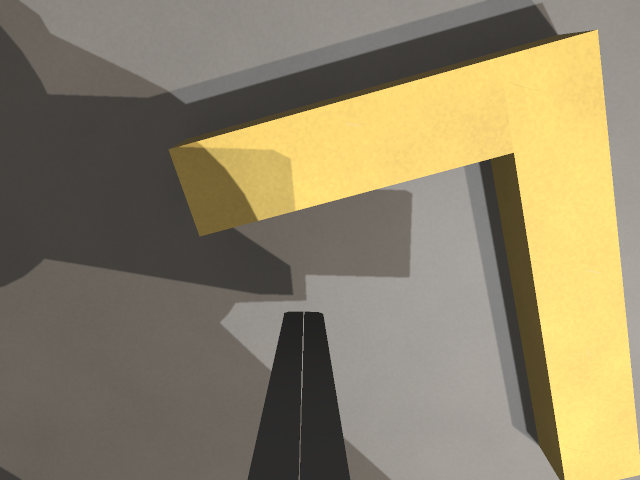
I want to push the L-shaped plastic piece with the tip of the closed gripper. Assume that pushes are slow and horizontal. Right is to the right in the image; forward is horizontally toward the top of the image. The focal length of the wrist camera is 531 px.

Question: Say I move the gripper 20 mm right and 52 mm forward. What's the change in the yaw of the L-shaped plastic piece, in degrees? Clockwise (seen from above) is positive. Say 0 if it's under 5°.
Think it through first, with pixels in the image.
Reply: The push goes from (303, 321) to (403, 76).
In the image, it goes mostly up.
The center of mass is at (481, 230). Projected to the push's height, it's at (486, 234).
The push's line passes left of the center of mass.
Pushing up, left of the center of mass, turns it clockwise.
Answer: 23
